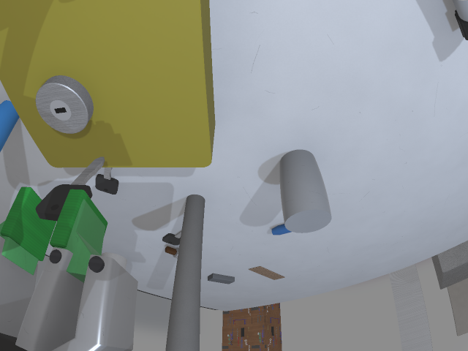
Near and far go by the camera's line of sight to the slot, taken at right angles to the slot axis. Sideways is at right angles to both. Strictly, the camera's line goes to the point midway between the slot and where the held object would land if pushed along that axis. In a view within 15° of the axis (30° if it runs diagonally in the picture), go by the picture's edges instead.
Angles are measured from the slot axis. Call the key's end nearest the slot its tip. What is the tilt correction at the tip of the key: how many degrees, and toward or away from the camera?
14° toward the camera

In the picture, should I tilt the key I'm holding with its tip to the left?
Yes

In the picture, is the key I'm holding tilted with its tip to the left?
No

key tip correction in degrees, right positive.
-15

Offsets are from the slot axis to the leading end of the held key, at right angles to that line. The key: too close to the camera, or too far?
Too far

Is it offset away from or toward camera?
Away

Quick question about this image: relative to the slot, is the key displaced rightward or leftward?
It's displaced rightward.

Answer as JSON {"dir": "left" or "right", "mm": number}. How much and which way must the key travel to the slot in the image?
{"dir": "left", "mm": 32}
